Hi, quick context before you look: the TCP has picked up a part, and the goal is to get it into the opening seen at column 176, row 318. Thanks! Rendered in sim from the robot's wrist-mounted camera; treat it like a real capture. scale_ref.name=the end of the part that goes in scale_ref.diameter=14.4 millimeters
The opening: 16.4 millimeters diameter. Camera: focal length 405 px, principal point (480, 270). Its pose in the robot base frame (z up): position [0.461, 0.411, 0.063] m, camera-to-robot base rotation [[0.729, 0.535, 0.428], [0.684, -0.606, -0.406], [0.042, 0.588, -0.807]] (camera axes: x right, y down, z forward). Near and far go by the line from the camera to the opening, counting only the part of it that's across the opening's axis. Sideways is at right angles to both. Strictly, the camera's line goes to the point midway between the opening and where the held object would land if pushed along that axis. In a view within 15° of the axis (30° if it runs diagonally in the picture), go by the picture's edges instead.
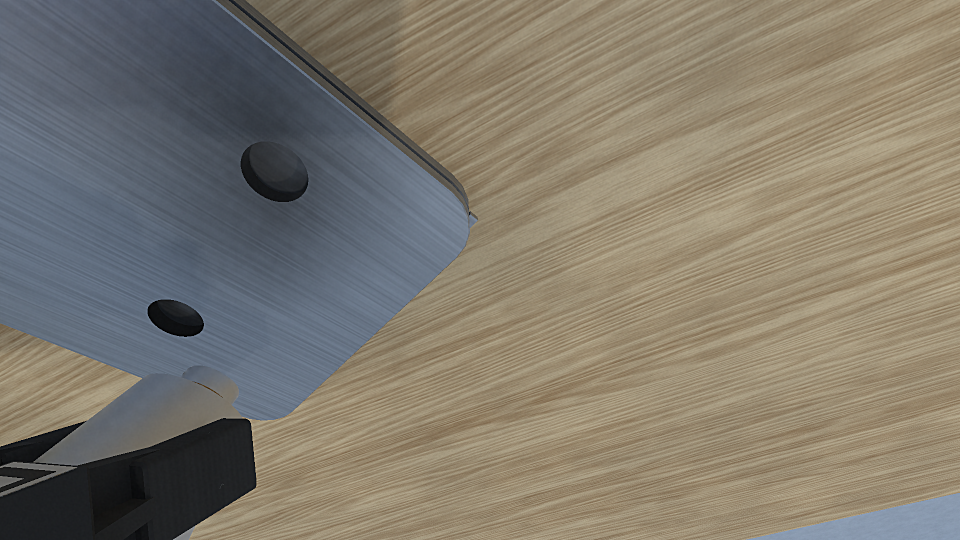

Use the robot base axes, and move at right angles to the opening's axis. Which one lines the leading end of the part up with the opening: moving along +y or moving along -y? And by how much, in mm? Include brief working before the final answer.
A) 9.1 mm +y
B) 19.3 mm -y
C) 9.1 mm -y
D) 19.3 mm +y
Move right ≈ -17.9 mm, along [1.00, 0.01, 0.00]
Move to the far side ≈ 19.1 mm, along [0.01, -1.00, 0.00]
y: -17.9 × 0.01 + 19.1 × -1.0 = -19.3 mm
So: B
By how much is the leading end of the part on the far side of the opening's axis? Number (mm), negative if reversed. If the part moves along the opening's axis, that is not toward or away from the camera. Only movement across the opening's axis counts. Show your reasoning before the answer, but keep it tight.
Tip at (214, 381), opening at (176, 318)
Gap along the axis ≈ 27.8 mm
Pushed straight in, it lands at (256, 311)
Its miss has a component of 41.3 px to the near side
Scale that way ≈ 2.16 px/mm
Offset = 41.3 / 2.16 = 19.1 mm
So: -19.1
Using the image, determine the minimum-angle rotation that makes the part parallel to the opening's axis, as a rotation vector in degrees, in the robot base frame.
[-11, 8, 0]
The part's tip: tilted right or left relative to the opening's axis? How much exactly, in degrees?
8° right
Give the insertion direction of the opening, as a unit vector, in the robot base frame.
[0.00, 0.00, -1.00]
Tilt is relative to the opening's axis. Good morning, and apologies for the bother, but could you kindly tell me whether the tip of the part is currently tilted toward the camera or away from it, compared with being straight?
Toward
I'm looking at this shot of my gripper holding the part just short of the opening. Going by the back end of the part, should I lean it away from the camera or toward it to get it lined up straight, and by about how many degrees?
Toward the camera, 11°
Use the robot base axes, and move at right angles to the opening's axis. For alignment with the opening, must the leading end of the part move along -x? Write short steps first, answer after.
Move right ≈ -17.9 mm, along [1.00, 0.01, 0.00]
Move to the far side ≈ 19.1 mm, along [0.01, -1.00, 0.00]
x: -17.9 × 1.0 + 19.1 × 0.01 = -17.7 mm
So: yes
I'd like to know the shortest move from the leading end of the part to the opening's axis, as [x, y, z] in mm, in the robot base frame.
[-17.6, -19.3, 0.0]
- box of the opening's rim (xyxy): [147, 299, 203, 336]
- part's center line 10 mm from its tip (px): (186, 415)
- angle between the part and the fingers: 38°
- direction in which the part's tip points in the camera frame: [0.19, -0.62, 0.76]
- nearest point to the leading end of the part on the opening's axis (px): (117, 389)
